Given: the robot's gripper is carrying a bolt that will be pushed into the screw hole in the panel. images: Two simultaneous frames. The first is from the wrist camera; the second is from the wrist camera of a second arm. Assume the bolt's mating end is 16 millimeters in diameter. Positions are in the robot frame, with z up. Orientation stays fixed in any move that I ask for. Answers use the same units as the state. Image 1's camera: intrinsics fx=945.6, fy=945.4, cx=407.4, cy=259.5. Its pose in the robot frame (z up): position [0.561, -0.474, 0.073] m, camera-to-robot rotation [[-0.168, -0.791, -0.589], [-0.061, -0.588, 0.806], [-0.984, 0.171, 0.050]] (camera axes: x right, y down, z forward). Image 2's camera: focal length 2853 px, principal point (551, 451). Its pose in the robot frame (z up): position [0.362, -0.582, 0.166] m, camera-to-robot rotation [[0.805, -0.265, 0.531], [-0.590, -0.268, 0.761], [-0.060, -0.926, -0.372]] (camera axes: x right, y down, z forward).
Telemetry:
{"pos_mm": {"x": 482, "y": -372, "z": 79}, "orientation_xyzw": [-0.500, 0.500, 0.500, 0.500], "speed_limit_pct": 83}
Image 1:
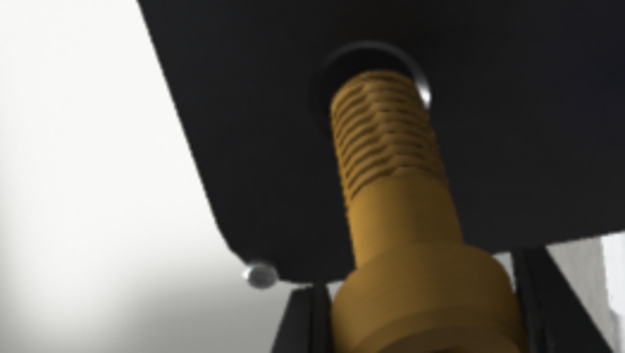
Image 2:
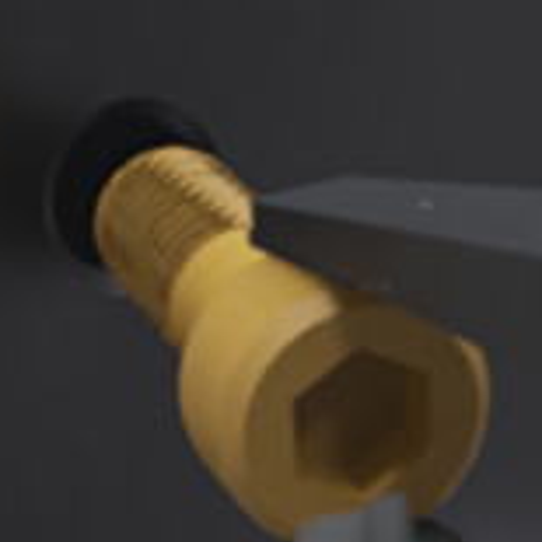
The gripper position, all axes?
{"x": 482, "y": -372, "z": 79}
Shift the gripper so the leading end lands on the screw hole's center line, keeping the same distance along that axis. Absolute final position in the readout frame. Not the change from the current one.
{"x": 481, "y": -372, "z": 80}
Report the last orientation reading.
[-0.500, 0.500, 0.500, 0.500]
